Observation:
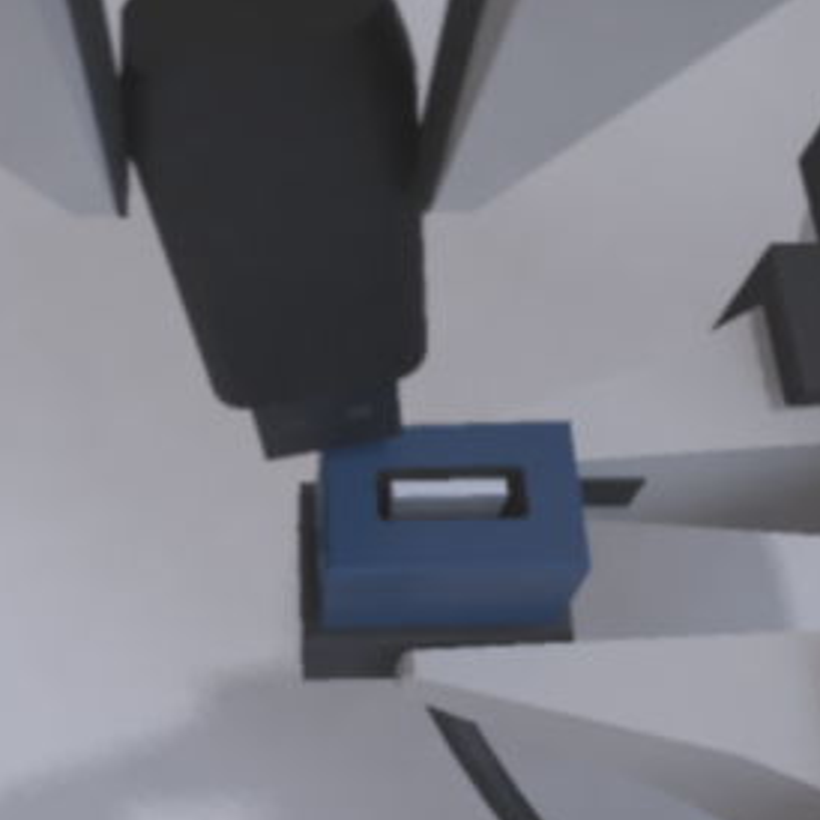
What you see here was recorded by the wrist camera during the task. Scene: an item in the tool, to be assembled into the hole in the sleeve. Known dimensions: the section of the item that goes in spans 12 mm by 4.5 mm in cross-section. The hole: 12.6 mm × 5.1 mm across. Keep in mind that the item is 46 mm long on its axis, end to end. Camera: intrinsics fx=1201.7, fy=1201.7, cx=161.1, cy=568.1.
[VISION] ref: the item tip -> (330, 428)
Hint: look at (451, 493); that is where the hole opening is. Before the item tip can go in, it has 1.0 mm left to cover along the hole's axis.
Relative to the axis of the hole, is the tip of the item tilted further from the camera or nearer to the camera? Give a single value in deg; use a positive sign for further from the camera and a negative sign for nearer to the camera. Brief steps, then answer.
Tip at (330, 428)
30 mm back along its center line: (286, 201)
If it were straight, that would be at (351, 191)
The difference has a component of 15.0 px nearer to the camera
At about 12.4 px/mm, that's 15.0 / 12.4 = 1.2 mm
Its rear end leans asin(1.2 / 30) = 2° that way, so its tip points further from the camera
Answer: 2
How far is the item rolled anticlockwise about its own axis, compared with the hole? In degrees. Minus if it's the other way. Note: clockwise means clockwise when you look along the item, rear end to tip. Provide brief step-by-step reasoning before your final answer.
Across its tip, its midline runs from (262, 441) to (399, 415)
Matched to the hole, that would run from (262, 434) to (400, 421)
So it's rolled about 6° anticlockwise
Answer: 6
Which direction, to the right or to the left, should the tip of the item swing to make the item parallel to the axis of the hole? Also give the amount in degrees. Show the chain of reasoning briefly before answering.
Tip at (330, 428)
30 mm back along its center line: (286, 201)
If it were straight, that would be at (351, 191)
The difference has a component of 61.8 px to the left
At about 15.43 px/mm, that's 61.8 / 15.43 = 4.0 mm
Its rear end leans asin(4.0 / 30) = 8° that way, so its tip points to the right
Answer: left, 8°
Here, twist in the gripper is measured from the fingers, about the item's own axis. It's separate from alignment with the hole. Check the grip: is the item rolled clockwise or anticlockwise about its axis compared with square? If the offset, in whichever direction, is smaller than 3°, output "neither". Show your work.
Across its tip, its midline runs from (262, 441) to (399, 415)
Square in the fingers, that would run from (262, 433) to (400, 423)
So it's rolled about 8° anticlockwise
Answer: anticlockwise
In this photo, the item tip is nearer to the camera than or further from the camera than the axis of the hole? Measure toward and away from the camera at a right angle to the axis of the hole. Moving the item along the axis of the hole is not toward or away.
further
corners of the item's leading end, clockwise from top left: (259, 419), (394, 393), (403, 437), (265, 463)
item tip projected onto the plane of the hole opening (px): (329, 433)
